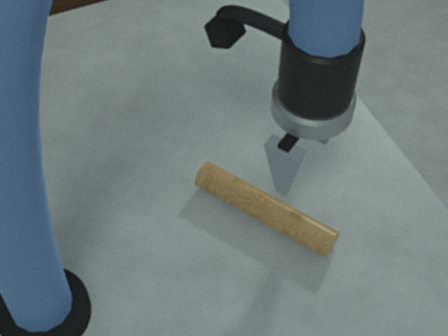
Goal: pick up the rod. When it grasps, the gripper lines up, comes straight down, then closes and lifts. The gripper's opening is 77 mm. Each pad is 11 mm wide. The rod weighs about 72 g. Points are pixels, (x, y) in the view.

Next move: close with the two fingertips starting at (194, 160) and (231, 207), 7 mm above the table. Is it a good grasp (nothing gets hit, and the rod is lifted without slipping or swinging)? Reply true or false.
false
